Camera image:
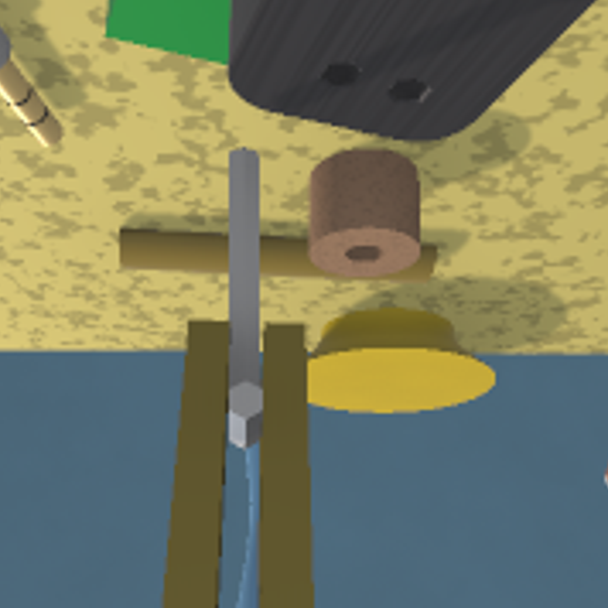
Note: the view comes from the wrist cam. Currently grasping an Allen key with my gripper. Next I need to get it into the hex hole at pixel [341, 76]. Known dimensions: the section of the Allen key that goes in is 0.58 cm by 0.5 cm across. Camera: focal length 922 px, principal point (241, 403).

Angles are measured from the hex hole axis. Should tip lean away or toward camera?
away

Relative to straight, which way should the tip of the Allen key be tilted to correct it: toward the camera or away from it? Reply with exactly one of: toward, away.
away

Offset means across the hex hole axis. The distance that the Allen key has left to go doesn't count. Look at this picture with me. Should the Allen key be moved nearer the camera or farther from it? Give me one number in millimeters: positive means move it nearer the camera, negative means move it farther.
+12.8 mm

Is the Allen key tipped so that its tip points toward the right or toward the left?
Its tip points toward the left.

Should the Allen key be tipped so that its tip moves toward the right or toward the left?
Its tip should move toward the right.

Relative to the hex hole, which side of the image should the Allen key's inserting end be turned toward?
Right

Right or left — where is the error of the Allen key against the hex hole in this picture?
Left

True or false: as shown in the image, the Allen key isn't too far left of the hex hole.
False

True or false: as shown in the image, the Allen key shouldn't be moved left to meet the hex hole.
True
